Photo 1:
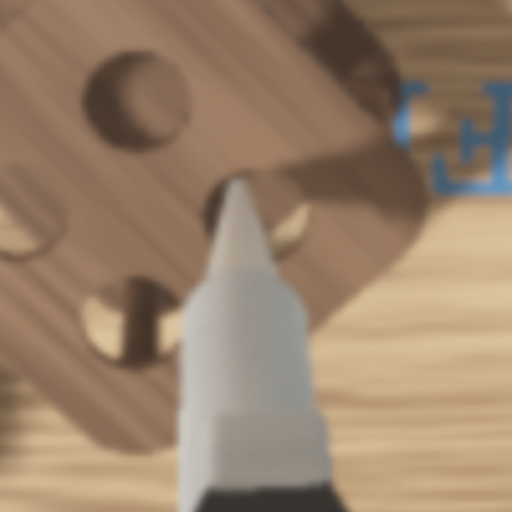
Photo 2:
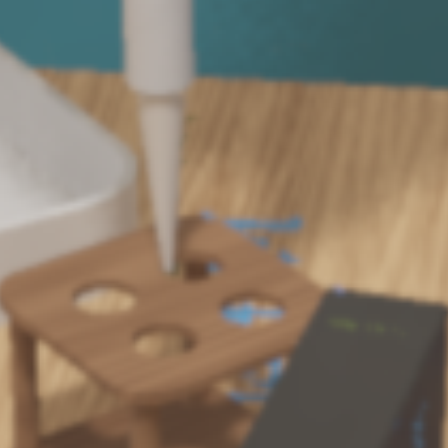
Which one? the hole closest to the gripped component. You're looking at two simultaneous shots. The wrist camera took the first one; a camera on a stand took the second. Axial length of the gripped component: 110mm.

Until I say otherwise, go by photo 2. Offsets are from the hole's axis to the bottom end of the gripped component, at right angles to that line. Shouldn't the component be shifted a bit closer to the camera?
No
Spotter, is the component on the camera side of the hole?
Yes
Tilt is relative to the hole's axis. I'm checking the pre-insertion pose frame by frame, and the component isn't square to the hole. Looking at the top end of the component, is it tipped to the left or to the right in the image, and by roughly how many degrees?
To the left, about 2°
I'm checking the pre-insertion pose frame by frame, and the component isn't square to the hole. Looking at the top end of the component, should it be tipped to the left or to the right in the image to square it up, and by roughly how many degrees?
To the right, about 2°
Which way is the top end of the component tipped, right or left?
It's tipped left.
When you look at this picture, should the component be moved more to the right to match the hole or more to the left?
right
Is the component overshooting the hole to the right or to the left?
left
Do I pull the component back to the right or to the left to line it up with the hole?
right
